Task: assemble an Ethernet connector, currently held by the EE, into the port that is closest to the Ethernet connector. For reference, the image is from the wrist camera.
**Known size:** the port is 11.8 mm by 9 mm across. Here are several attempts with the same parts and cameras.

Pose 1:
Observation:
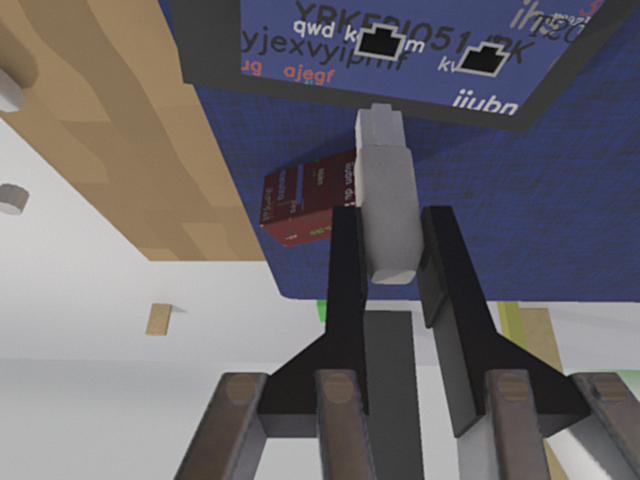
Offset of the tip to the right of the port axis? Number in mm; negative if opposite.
-1.6

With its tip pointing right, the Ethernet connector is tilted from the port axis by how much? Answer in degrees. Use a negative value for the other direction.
-2

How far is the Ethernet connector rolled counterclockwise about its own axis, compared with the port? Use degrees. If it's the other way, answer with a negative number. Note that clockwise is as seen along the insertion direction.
5

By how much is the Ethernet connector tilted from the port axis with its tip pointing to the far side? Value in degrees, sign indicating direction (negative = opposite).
1

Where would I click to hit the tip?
[377, 118]

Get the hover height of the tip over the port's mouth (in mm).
27.6 mm

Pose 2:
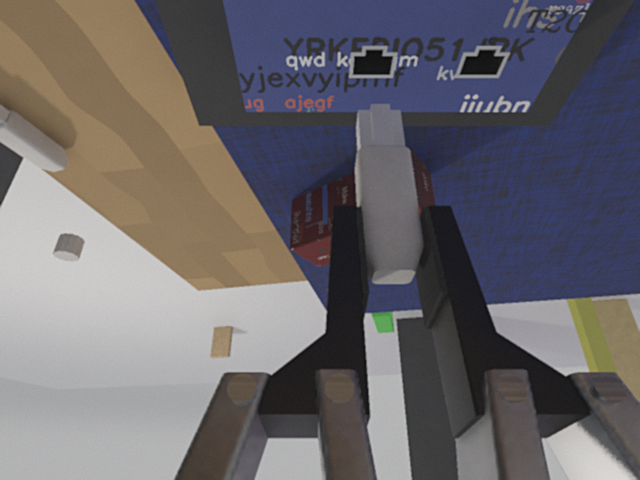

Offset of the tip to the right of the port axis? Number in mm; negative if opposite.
0.0

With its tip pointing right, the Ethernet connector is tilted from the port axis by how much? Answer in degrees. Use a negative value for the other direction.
0

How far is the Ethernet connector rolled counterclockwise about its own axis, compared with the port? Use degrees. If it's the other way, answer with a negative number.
0

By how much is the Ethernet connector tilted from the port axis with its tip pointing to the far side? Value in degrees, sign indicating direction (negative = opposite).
0

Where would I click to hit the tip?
[377, 118]

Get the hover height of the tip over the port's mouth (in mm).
22.6 mm

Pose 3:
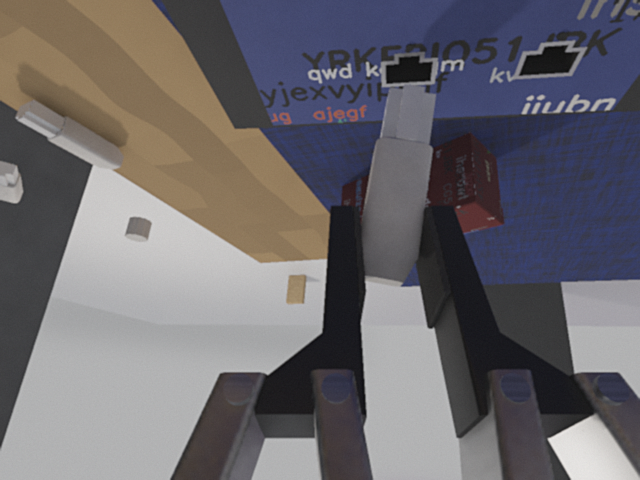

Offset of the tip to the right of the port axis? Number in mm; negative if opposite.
0.4

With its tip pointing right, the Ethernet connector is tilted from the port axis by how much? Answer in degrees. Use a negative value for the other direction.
8

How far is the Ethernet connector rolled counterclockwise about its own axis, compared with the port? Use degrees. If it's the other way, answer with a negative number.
-9

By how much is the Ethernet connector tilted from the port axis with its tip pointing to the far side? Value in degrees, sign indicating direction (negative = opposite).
-6

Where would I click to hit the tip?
[410, 97]

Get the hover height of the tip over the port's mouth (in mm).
6.8 mm
